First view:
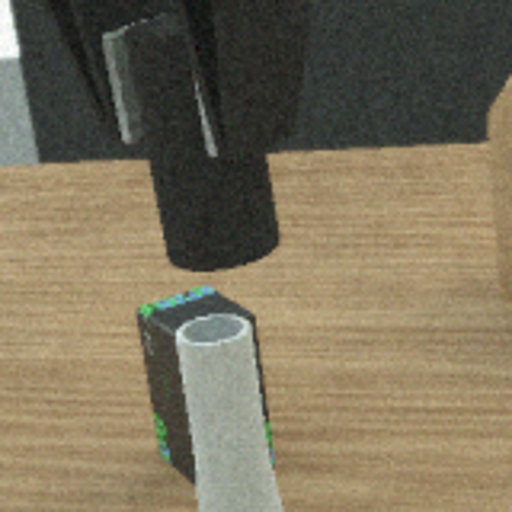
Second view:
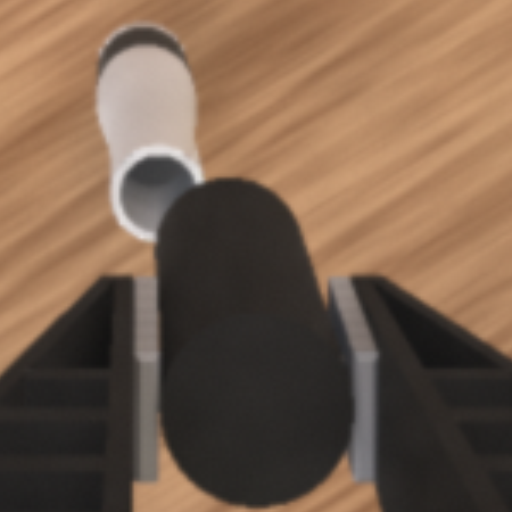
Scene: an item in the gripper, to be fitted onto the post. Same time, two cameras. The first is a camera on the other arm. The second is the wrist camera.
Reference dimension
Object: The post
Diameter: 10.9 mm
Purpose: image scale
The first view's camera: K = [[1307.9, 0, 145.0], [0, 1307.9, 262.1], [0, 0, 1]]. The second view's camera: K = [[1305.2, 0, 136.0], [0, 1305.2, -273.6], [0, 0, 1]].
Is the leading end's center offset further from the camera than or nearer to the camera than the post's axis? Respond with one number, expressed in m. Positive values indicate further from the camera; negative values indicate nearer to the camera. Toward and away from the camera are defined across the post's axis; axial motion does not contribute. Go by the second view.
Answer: 0.0026
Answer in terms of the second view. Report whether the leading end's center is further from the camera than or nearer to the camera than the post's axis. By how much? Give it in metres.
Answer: 0.0026 m further
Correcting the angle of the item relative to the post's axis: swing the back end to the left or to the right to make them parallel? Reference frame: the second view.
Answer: right
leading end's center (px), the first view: (224, 250)
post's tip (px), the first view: (212, 329)
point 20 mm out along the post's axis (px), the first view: (193, 198)
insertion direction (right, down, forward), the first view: [0.15, 0.93, 0.35]
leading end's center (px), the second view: (229, 250)
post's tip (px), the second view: (158, 194)
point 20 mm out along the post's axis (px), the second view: (167, 261)
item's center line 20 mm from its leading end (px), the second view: (245, 342)
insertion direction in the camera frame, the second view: [-0.03, 0.03, 1.00]
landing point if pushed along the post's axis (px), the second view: (217, 205)
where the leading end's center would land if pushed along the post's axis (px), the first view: (237, 343)
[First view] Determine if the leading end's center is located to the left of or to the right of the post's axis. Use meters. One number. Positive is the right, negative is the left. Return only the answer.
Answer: 0.0032
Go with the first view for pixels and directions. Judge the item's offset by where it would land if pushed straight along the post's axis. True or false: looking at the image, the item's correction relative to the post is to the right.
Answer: False
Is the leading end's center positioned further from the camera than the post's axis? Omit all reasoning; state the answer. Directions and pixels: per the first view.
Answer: no
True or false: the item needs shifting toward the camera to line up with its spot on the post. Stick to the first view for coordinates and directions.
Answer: False
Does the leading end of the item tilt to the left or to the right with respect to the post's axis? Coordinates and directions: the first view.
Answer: right
